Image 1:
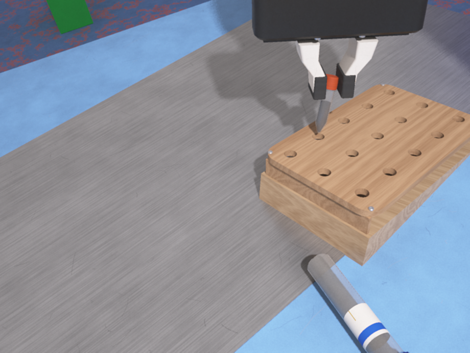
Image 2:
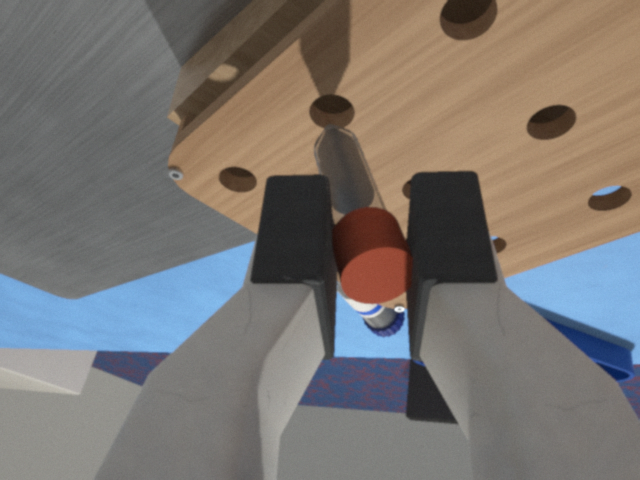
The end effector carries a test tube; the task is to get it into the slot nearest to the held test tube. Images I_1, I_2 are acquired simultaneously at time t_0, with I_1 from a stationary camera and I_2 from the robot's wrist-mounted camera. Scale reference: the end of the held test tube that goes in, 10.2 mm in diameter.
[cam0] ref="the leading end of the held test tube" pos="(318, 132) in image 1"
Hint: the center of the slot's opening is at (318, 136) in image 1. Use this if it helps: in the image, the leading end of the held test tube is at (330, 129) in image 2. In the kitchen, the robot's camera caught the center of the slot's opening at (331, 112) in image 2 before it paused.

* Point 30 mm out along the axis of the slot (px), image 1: (320, 106)
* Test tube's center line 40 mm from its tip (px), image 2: (365, 237)
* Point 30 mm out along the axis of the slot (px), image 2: (325, 212)
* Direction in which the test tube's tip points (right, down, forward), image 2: [-0.14, -0.63, 0.76]
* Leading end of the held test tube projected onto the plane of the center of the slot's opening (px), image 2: (330, 115)
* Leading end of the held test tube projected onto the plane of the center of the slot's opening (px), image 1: (318, 137)

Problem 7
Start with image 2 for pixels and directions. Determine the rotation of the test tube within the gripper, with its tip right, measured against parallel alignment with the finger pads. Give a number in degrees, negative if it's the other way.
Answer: -12.0

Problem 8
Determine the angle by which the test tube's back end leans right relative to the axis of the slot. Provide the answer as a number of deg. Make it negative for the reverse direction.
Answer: 10.7

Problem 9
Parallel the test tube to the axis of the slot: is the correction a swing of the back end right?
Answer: No

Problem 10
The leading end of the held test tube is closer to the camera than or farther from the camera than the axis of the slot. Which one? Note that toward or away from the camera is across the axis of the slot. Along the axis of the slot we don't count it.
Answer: Farther

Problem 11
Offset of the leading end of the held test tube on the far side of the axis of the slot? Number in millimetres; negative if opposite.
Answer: 0.8

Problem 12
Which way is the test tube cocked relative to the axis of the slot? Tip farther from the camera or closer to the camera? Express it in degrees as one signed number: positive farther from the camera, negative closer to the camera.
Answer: 15.9

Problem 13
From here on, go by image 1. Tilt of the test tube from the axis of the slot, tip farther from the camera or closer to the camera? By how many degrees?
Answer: Closer, 16.9 degrees

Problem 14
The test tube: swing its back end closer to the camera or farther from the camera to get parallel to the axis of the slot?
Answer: Closer

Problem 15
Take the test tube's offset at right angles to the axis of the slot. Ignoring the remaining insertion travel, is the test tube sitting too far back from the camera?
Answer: No.

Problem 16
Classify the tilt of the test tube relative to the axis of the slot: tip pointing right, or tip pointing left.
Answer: Left

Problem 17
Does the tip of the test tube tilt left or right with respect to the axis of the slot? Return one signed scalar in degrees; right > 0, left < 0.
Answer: -9.0
